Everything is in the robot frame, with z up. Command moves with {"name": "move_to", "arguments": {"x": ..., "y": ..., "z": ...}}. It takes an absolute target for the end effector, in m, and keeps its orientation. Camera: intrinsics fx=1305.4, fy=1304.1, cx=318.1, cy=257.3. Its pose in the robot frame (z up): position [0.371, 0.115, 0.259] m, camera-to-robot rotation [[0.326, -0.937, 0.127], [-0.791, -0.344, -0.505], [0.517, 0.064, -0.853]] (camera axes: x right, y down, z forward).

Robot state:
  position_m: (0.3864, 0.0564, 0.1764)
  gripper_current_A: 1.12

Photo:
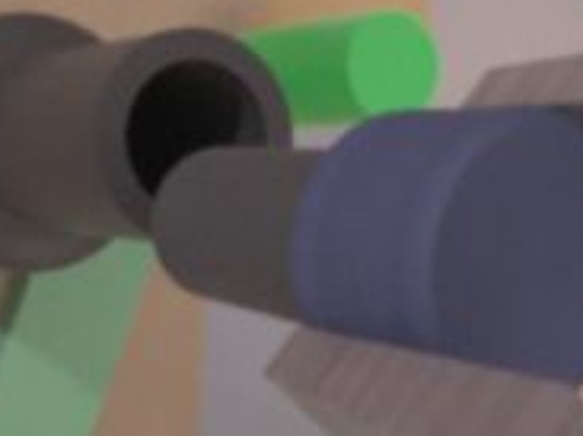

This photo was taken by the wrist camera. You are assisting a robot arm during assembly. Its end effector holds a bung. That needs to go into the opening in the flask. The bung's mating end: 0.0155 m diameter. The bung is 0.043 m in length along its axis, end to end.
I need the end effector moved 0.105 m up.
{"name": "move_to", "arguments": {"x": 0.3864, "y": 0.0564, "z": 0.2814}}
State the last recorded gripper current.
1.12 A
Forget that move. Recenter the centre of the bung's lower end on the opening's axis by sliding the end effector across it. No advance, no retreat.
{"name": "move_to", "arguments": {"x": 0.3949, "y": 0.0576, "z": 0.1764}}
